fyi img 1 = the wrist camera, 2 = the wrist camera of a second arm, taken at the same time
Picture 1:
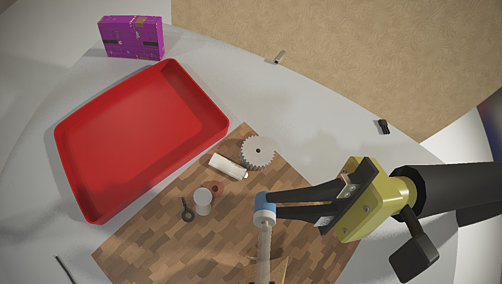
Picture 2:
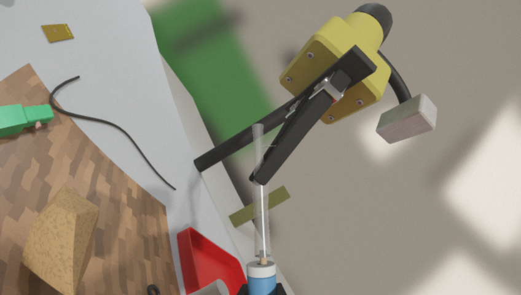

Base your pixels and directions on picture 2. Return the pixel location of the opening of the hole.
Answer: (260, 263)

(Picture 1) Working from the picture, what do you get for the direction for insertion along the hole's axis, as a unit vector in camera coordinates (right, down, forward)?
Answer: [0.06, -0.56, 0.82]

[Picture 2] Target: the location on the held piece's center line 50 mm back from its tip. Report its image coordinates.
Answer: (259, 174)

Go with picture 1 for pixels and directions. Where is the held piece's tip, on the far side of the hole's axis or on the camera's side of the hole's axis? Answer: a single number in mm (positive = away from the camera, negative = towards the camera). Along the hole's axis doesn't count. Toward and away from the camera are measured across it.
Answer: -1.4

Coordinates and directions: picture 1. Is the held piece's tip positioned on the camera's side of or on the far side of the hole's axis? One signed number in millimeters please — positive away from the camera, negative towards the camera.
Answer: -1.4

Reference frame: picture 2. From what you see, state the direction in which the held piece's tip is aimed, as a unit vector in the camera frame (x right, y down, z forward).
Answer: [0.04, 0.96, -0.28]

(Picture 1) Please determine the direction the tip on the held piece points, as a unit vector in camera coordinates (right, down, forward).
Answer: [0.07, -0.56, 0.83]

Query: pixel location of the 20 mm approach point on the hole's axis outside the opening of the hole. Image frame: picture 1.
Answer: (263, 248)

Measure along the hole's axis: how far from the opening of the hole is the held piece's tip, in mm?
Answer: 0.2 mm

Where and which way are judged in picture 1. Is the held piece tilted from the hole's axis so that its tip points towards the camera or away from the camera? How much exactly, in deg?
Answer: 0 deg

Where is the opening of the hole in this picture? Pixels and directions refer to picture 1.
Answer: (264, 222)

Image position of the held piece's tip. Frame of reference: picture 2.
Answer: (263, 263)

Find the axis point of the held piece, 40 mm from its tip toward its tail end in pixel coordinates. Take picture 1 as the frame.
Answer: (262, 276)

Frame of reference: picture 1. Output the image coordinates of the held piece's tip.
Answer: (265, 221)

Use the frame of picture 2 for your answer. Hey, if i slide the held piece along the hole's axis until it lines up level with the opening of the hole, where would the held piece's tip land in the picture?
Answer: (263, 263)

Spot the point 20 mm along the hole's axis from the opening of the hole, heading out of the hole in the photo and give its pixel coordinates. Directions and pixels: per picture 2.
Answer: (258, 228)

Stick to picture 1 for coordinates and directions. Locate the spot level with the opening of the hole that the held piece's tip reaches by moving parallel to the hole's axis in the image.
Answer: (265, 221)

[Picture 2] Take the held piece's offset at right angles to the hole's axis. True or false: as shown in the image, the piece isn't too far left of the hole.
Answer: True

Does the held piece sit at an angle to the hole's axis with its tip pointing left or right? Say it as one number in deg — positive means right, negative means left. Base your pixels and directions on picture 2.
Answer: 0
